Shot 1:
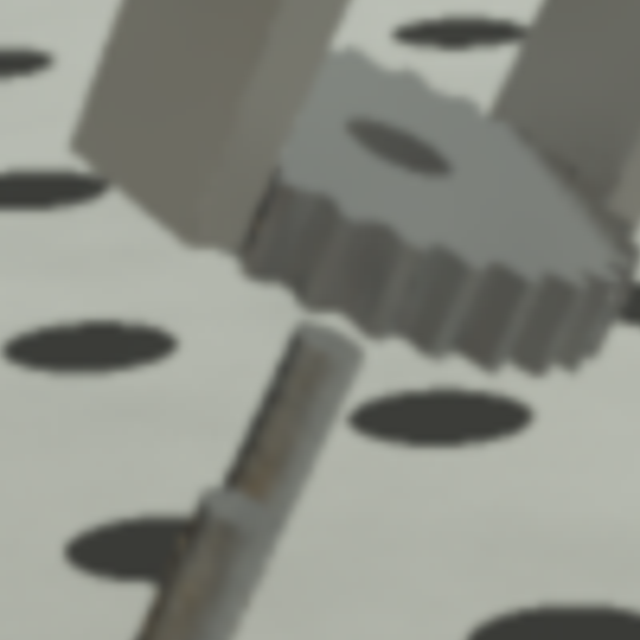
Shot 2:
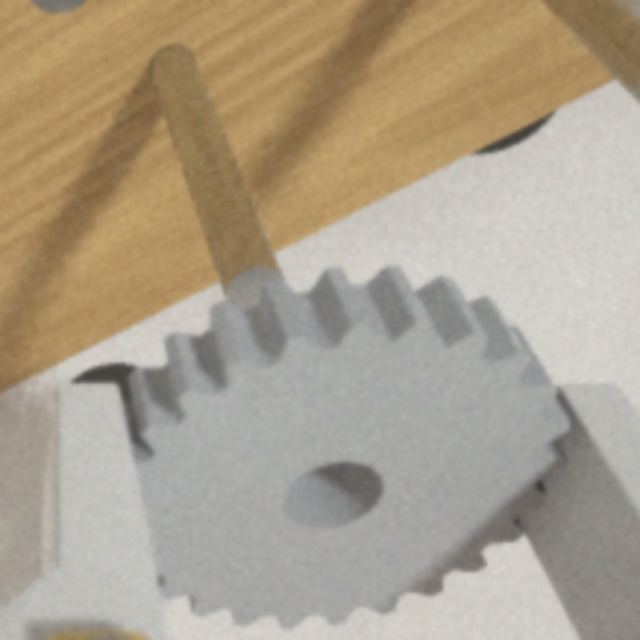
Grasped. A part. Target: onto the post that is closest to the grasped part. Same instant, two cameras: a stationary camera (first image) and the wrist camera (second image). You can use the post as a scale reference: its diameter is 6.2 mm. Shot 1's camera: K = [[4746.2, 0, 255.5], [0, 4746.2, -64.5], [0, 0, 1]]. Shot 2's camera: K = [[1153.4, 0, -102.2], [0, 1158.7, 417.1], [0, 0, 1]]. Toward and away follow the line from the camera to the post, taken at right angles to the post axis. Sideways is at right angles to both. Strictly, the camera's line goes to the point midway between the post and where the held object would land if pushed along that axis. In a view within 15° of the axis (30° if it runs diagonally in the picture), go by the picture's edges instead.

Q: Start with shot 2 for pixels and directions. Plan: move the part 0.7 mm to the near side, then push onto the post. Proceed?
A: Not yet. That move goes the wrong way. Move the part 0.7 mm to the far side. Then slide it straight on.
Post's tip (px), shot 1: (241, 510)
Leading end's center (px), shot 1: (357, 236)
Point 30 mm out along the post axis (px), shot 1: (410, 147)
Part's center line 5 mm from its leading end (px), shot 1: (386, 175)
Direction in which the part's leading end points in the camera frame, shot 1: [-0.39, 0.88, 0.27]
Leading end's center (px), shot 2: (311, 436)
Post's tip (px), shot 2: (255, 291)
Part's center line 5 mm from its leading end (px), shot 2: (326, 476)
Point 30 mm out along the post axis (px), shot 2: (334, 505)
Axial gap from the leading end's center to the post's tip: 22.4 mm
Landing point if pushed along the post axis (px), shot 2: (255, 285)
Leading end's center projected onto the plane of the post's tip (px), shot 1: (232, 505)
